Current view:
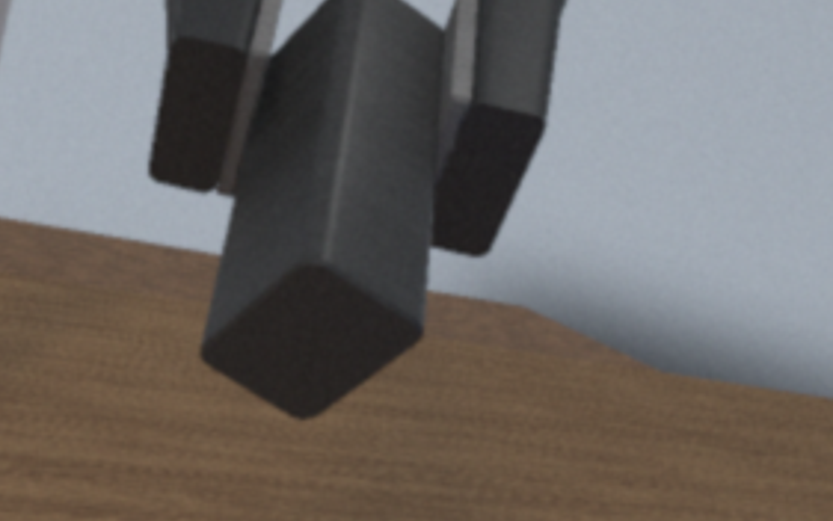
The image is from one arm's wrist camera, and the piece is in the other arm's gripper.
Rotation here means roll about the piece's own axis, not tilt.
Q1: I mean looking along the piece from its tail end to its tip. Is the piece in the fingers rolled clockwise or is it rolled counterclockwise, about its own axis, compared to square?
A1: Counterclockwise
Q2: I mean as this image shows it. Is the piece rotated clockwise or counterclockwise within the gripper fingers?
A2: Clockwise
